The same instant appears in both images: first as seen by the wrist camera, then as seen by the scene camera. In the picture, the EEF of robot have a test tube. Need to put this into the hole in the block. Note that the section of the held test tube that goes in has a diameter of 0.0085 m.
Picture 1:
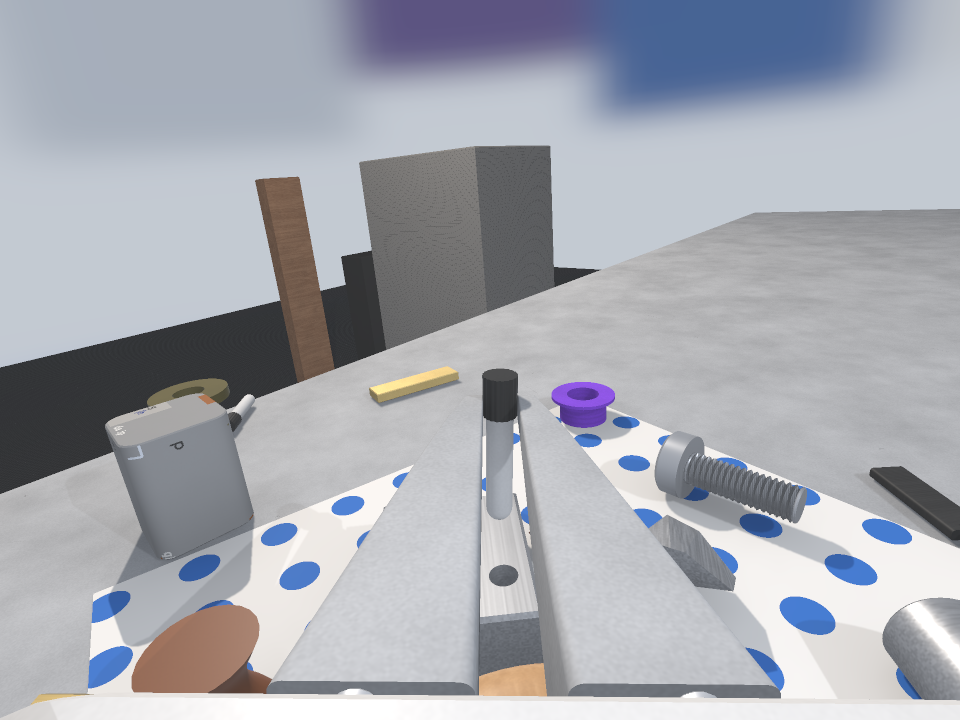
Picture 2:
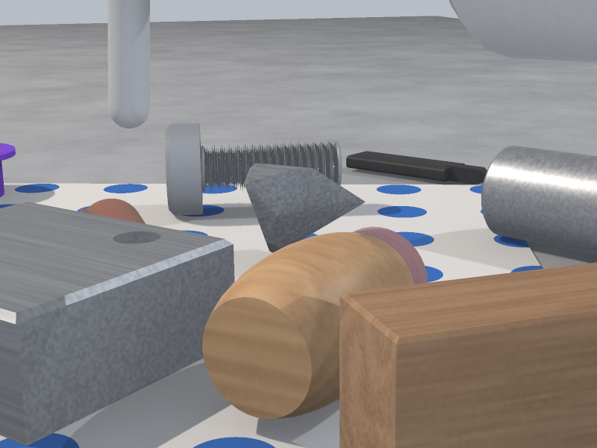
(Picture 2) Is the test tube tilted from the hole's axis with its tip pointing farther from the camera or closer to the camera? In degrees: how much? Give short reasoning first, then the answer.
If it were straight, the test tube would be seen about 81° from end-on
It's seen about 84° from end-on
Its top leans 84 - 81 = 3° farther from the camera, so its tip points closer to the camera
=> 3° closer
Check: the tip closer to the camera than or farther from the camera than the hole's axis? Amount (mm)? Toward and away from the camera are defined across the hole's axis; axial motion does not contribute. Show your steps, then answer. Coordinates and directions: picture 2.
Picture 2: tip at (129, 128), hole at (137, 237)
Picture 1: tip at (499, 516), hole at (503, 575)
Let g be the gap along the axis, d the offset away from picture 2's camera, and s the offset to the right in picture 2
s ≈ -0.4 mm
In picture 2 it looks 22.7 mm out along the axis: 0.97 g + 0.26 d = 22.7
In picture 1 it looks 0.0 mm across the axis (right is positive): 0.67 d + 0.74 s = 0.0
Solving: g = 23.3 mm, d = 0.4 mm
=> 0.4 mm farther
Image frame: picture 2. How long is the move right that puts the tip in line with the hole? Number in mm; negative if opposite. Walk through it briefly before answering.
Tip at (129, 128), hole at (137, 237)
Gap along the axis ≈ 23.4 mm
Pushed straight in, it lands at (135, 236)
Its miss has a component of 1.8 px left
Scale that way ≈ 4.75 px/mm
Offset = 1.8 / 4.75 = 0.4 mm
=> 0.4
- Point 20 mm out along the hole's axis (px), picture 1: (499, 526)
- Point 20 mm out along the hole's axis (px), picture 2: (131, 144)
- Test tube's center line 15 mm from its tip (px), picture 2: (129, 54)
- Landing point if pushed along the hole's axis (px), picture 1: (503, 574)
